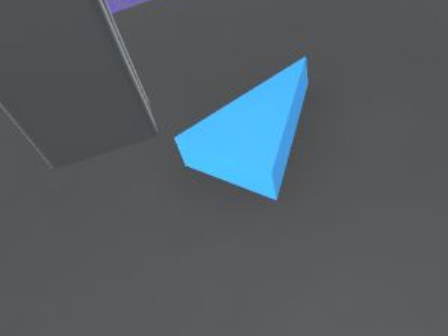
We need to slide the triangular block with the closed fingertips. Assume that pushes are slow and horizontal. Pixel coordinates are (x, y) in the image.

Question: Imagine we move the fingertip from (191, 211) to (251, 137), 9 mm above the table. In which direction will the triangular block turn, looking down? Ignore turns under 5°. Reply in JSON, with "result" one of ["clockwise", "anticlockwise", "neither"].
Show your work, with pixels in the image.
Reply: In the image, it goes mostly up.
The center of mass is at (256, 131).
The push's line passes through the center of mass.
Pushing up, through the center of mass, slides it with almost no turn.
Answer: {"result": "neither"}
